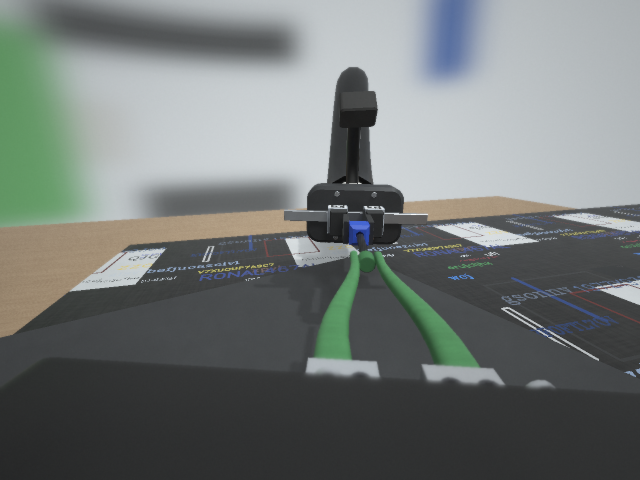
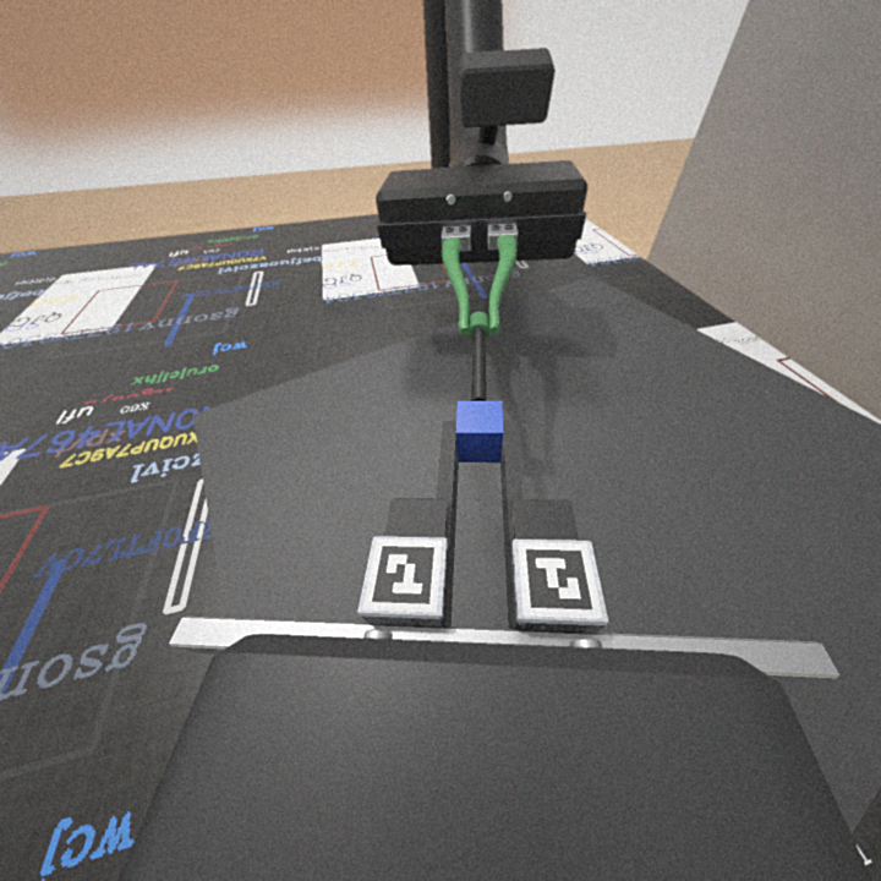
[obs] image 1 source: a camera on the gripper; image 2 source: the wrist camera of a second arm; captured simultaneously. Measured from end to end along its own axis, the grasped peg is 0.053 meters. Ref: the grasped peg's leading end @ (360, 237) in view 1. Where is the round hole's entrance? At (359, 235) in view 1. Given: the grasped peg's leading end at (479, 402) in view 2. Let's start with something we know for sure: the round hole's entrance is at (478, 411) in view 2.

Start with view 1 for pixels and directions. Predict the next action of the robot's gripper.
It's lined up and straight, so push it straight in.
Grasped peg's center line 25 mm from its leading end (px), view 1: (362, 248)
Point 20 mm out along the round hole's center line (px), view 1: (361, 244)
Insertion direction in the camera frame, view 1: [0.07, -0.27, 0.96]
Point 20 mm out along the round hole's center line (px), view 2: (478, 374)
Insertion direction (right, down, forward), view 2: [-0.05, 0.77, -0.64]
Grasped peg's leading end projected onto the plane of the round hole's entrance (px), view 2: (479, 411)
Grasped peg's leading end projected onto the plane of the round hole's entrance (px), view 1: (359, 235)
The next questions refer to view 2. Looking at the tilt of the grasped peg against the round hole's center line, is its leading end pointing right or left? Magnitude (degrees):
0.0 degrees
